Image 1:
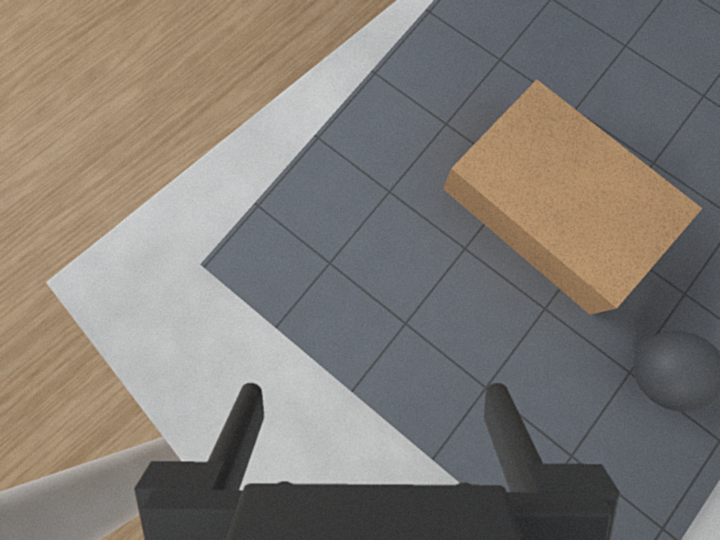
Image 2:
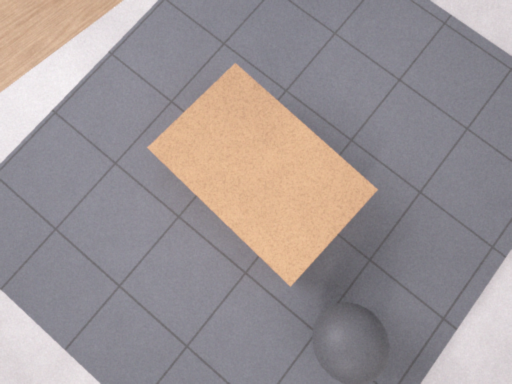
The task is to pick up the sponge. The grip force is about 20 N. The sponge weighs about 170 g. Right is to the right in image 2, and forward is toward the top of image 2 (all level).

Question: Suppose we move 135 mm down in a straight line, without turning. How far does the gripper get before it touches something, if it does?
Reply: About 113 mm
